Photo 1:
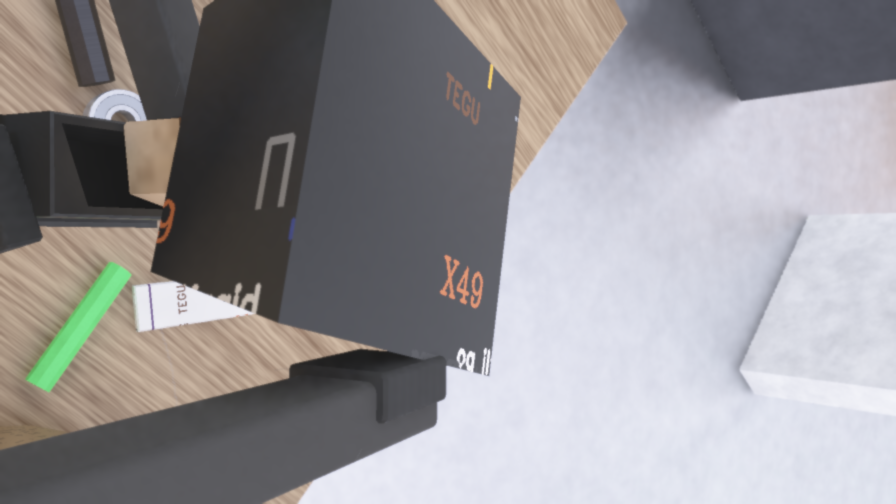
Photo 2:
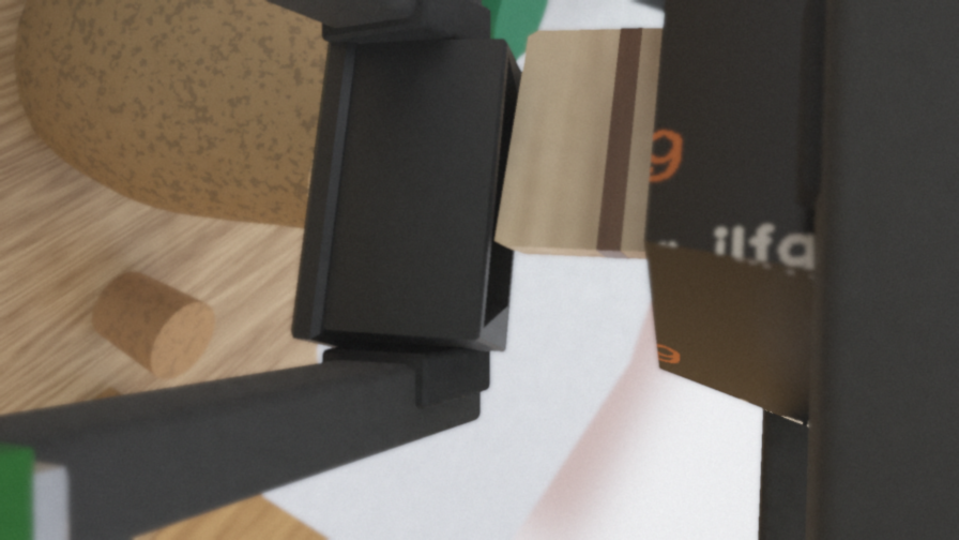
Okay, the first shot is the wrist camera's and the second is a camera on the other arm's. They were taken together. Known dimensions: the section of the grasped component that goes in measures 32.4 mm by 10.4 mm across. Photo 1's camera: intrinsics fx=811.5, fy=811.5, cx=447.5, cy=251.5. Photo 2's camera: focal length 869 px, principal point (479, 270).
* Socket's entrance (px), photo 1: (154, 172)
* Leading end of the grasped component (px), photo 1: (188, 186)
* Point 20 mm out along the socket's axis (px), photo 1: (249, 169)
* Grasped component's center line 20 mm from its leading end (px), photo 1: (281, 184)
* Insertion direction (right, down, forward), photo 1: [-0.89, -0.02, 0.45]
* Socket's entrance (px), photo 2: (507, 201)
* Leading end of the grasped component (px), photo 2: (519, 153)
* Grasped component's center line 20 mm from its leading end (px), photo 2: (673, 155)
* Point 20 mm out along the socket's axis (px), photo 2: (664, 205)
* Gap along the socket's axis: 0.6 mm
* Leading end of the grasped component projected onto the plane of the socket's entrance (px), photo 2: (514, 153)
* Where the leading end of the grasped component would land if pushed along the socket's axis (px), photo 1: (185, 186)
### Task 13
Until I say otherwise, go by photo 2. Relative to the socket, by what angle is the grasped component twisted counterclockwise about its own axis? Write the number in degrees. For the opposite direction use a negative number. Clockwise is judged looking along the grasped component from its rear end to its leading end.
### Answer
-14
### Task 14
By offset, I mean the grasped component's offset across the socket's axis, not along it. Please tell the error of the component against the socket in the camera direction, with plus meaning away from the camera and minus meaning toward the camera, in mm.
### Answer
+3.7 mm
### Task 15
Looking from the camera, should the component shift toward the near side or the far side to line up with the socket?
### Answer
Near side
